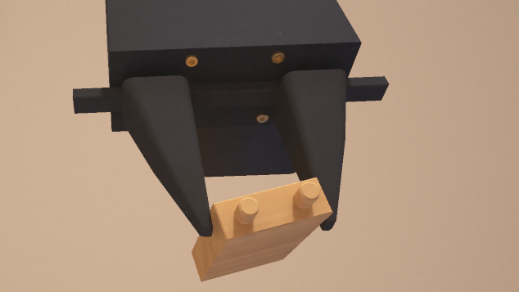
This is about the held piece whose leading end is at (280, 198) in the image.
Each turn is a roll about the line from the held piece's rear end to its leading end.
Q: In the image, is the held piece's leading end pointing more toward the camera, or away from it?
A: Toward

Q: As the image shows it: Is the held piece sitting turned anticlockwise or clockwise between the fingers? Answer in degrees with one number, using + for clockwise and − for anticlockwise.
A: -12
